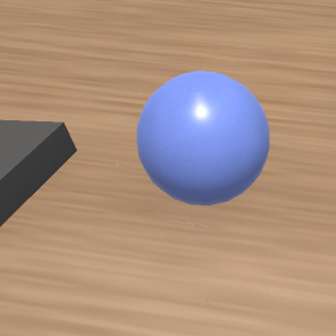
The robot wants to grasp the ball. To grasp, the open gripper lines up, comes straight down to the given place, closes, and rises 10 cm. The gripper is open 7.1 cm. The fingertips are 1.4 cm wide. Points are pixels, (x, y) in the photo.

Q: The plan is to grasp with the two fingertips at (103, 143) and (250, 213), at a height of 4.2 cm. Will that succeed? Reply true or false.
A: false
